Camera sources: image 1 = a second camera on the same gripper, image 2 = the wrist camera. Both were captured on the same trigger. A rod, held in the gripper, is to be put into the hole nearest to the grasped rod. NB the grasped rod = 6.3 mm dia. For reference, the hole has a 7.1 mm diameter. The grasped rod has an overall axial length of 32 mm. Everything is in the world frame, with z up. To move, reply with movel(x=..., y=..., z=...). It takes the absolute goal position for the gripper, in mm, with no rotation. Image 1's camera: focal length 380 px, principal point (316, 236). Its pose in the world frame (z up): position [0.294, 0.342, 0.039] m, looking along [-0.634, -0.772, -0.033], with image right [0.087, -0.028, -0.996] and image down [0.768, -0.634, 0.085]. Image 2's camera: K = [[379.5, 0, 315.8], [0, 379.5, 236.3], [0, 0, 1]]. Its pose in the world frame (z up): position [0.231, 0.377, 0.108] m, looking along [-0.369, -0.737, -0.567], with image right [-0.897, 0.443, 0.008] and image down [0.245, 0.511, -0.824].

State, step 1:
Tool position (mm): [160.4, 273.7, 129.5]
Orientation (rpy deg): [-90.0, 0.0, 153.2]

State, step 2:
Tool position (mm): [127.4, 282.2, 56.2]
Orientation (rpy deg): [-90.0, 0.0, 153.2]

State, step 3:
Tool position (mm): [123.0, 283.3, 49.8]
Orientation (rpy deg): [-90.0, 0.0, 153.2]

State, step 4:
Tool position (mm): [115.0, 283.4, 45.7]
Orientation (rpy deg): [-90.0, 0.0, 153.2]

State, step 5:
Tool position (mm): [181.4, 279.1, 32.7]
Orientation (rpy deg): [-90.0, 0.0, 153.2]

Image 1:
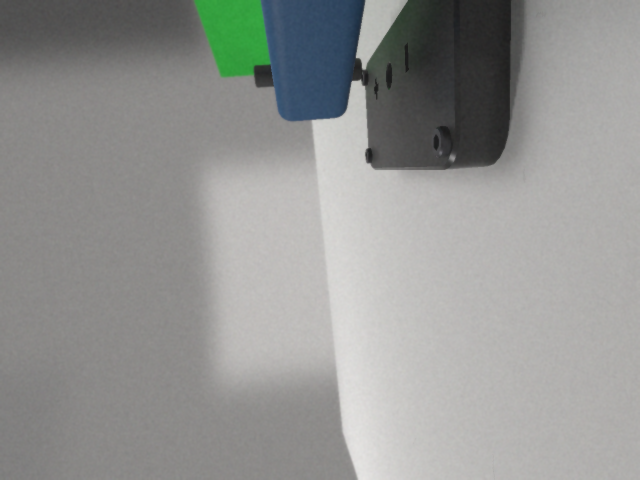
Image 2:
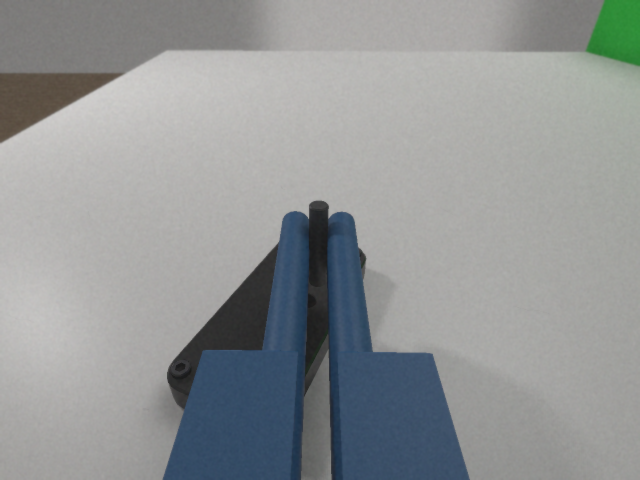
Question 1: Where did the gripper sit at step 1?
[160.4, 273.7, 129.5]

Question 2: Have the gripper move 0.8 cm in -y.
movel(x=181.4, y=271.1, z=32.7)
